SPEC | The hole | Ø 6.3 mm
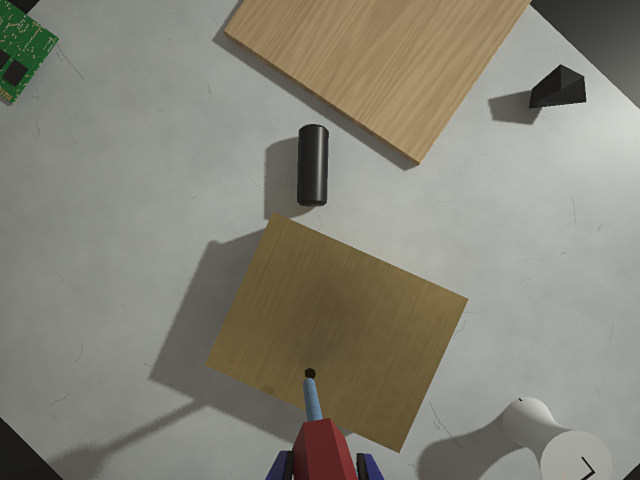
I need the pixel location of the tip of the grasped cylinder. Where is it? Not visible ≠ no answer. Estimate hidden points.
(308, 384)
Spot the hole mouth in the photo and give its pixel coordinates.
(309, 374)
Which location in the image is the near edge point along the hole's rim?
(310, 368)
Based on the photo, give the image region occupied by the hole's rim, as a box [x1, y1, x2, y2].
[304, 368, 315, 379]
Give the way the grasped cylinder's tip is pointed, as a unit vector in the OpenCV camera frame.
[-0.12, 0.00, 0.99]
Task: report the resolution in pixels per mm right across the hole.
1.9
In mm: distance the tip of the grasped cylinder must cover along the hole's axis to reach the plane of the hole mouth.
14.3 mm
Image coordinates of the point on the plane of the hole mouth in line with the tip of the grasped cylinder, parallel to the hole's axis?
(310, 371)
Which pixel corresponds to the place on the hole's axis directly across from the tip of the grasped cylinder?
(308, 387)
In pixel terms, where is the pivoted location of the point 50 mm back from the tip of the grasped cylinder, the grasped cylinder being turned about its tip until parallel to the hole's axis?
(300, 458)
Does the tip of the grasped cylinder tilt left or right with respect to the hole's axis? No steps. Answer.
left
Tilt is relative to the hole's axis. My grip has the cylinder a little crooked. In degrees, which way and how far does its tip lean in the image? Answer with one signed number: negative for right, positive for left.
8°
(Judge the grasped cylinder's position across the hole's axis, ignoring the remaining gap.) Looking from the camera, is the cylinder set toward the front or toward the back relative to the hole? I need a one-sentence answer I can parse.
It is set toward the front.
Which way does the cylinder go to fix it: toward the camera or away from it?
Away from the camera, 1.4 mm.
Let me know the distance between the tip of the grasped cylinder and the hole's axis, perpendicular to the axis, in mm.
1.4 mm
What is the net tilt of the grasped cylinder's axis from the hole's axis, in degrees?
8°
